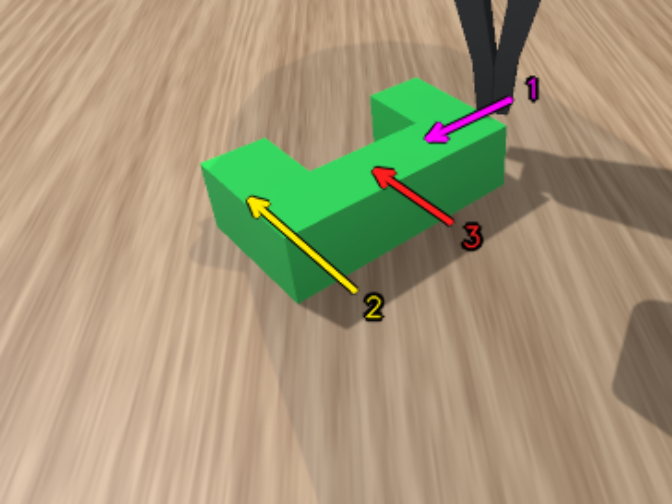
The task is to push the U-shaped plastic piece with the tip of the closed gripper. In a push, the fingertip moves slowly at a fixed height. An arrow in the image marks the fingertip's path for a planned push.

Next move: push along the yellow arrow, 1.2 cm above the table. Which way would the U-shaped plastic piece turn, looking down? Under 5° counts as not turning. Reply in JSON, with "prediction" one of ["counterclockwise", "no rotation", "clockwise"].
{"prediction": "clockwise"}
